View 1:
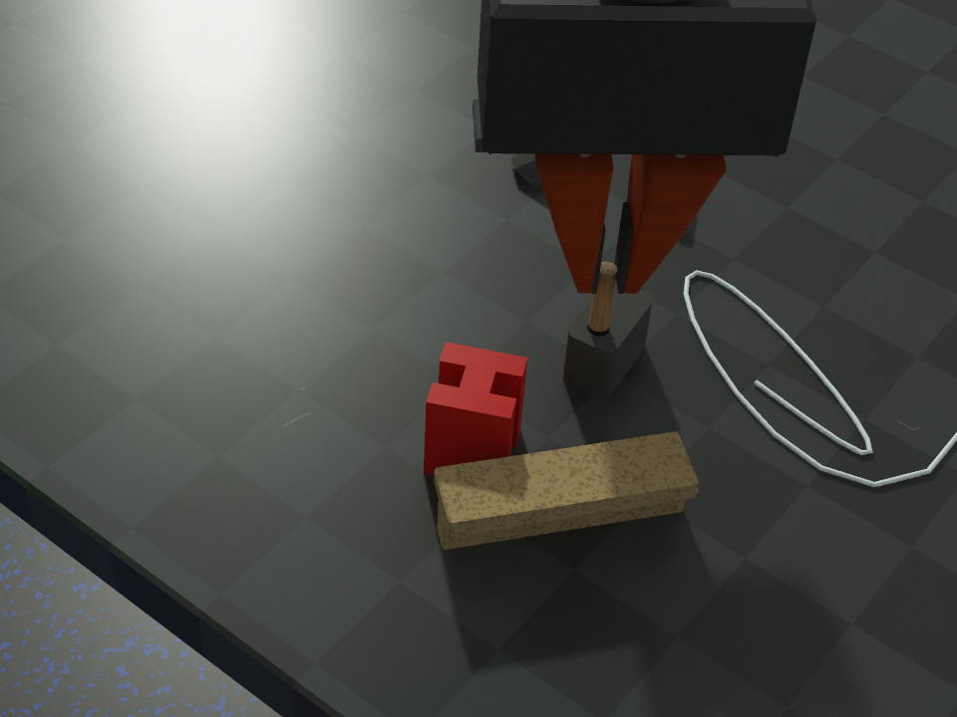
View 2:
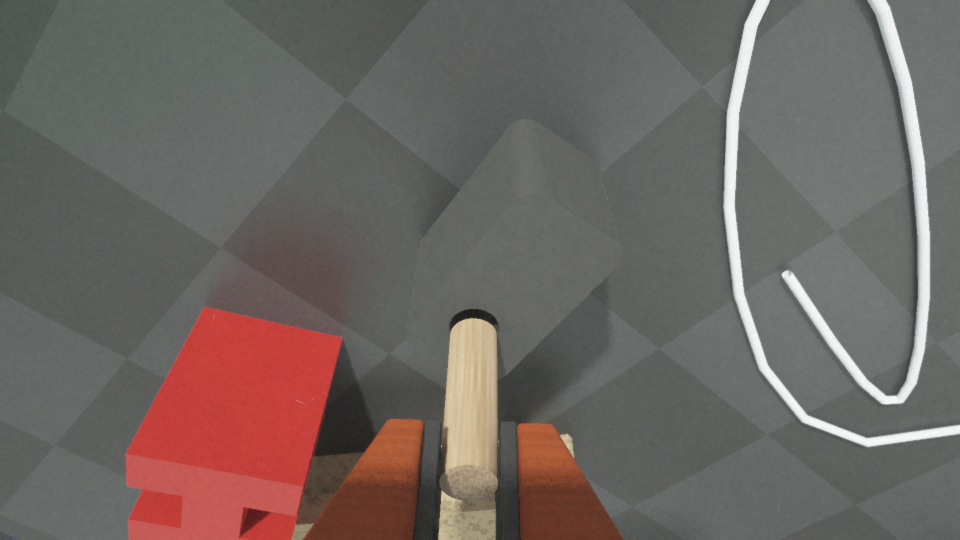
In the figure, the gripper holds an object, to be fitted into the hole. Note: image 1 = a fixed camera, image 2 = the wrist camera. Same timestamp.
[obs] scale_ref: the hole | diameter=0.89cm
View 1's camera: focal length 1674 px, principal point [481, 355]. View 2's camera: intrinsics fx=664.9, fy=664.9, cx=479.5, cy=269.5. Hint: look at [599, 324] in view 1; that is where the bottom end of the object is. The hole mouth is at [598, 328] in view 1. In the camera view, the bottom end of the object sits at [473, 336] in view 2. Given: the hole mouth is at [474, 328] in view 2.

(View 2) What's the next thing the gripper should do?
It's lined up and straight, so push it straight in.
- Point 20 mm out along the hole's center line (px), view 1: [603, 292]
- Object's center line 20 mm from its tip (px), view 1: [603, 289]
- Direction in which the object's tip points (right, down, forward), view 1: [-0.05, 0.69, 0.72]
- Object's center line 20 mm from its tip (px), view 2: [470, 423]
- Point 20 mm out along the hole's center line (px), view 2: [471, 413]
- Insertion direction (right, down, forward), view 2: [0.02, -0.60, 0.80]
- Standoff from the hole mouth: 2.1 mm
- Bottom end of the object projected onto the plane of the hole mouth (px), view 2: [473, 328]
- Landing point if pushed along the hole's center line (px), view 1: [598, 328]
